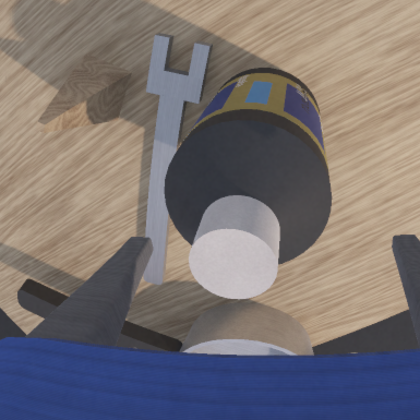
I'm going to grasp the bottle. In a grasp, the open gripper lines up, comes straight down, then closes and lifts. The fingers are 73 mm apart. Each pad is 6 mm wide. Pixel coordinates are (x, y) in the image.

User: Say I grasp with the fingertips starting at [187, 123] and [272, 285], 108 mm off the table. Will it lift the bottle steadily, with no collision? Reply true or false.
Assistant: true
